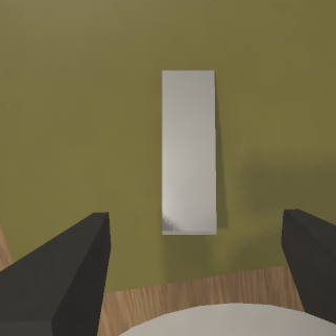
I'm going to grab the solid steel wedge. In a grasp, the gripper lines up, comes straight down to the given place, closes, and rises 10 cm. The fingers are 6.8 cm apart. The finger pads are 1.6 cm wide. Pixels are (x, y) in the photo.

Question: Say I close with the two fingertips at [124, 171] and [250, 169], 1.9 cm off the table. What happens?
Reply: It's held firmly, and lifts cleanly.
